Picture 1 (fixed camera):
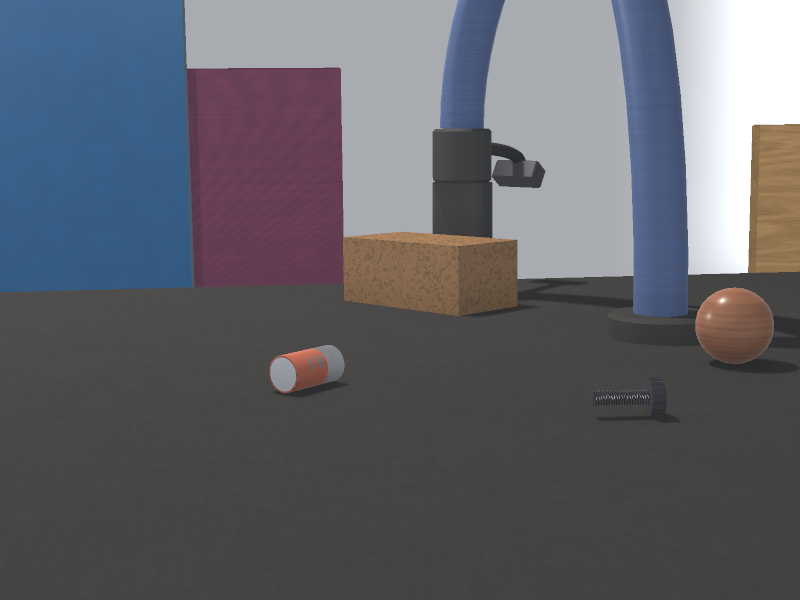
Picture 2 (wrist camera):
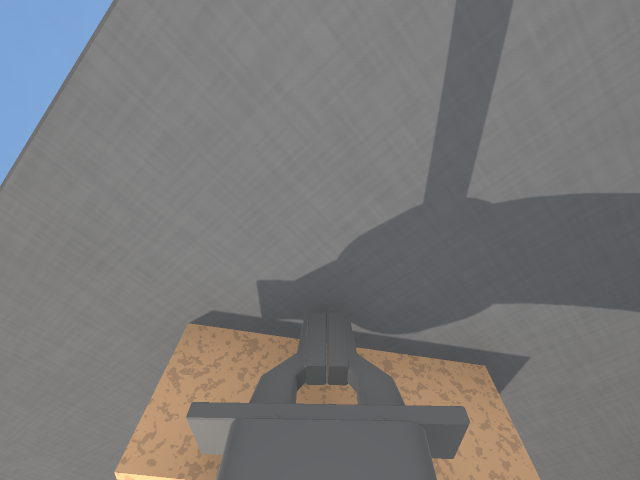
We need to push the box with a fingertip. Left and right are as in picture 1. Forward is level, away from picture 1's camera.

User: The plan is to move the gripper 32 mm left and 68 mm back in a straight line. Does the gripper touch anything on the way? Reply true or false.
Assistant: true
